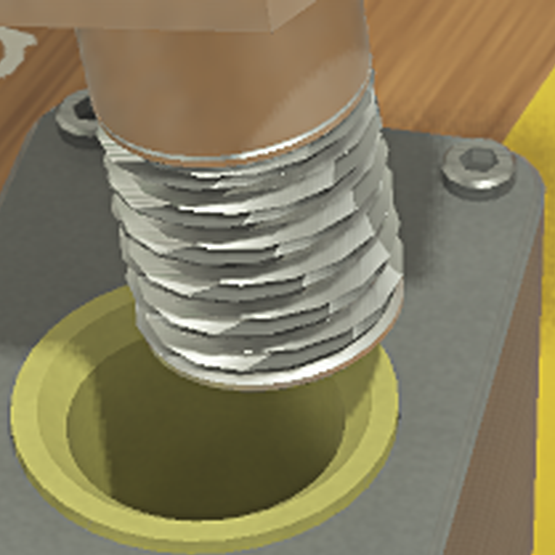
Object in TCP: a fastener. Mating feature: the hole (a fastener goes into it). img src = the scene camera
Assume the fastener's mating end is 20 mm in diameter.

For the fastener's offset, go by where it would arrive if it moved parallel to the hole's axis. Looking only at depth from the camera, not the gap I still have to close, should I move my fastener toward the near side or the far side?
Toward the near side.
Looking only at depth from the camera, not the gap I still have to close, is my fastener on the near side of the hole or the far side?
It's on the far side.
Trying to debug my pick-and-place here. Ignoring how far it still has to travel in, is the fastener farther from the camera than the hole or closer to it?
Farther
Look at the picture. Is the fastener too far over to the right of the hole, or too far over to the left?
right
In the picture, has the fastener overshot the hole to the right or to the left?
It has overshot to the right.
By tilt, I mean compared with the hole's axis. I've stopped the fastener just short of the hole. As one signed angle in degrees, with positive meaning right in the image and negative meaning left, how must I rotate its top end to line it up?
6°
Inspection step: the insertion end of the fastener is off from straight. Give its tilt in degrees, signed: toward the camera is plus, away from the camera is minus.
4°
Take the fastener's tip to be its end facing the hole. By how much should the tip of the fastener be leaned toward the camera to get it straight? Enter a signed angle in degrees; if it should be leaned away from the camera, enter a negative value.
-4°
